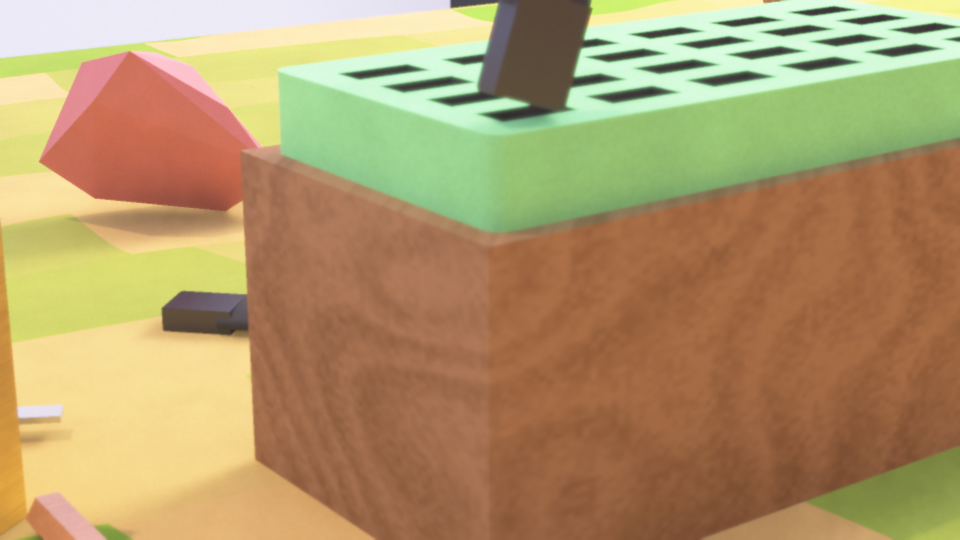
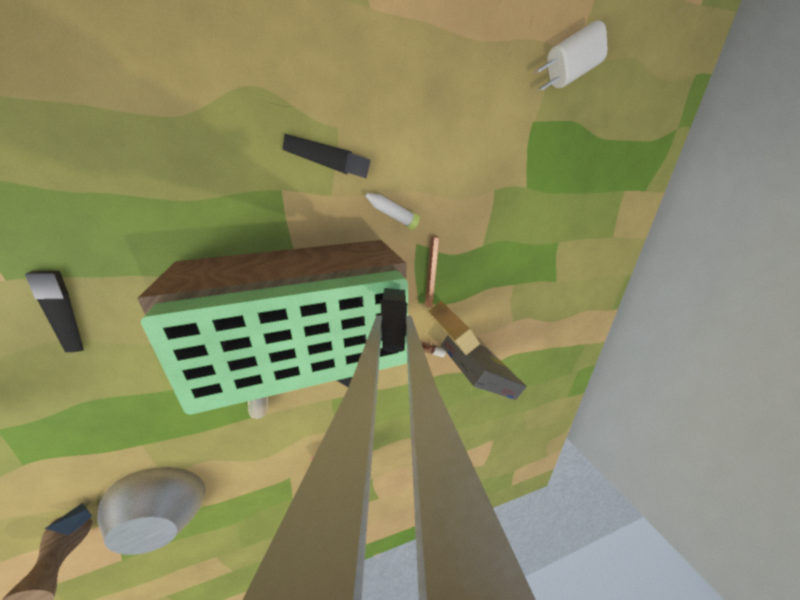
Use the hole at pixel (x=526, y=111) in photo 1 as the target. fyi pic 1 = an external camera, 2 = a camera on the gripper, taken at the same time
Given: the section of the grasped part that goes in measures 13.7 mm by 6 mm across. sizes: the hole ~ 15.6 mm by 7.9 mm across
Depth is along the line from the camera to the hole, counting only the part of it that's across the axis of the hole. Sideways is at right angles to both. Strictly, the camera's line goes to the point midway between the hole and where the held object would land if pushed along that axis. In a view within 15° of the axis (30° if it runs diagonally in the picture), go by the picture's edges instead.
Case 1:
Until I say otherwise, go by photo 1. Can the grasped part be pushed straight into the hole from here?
No. Tilt the grasped part's back end 15° left and 11° closer to the camera, pivoting on its leading end. Roll it 7° counterclockwise, as seen from its back end. Move the grasped part 1.1 mm right and 6.0 mm farther from the camera. Then guide it straight in.
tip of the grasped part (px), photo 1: (519, 101)
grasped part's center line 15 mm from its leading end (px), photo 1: (544, 10)
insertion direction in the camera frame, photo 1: [0.00, 0.95, 0.30]
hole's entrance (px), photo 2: (386, 297)
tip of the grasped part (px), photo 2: (394, 292)
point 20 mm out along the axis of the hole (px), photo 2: (395, 311)
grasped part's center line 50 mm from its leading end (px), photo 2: (393, 335)
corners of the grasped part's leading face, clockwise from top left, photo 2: (384, 287), (404, 289), (403, 297), (383, 295)
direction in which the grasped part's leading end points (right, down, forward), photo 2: [-0.01, -0.44, 0.90]
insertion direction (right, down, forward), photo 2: [-0.33, -0.43, 0.84]
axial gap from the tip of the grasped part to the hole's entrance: 2.9 mm
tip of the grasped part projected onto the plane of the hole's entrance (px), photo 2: (392, 290)
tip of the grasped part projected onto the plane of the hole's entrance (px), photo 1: (519, 119)

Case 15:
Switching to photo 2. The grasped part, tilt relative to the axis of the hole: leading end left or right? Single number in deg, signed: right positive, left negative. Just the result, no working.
15

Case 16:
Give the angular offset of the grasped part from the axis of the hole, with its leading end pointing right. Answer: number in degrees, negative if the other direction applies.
15
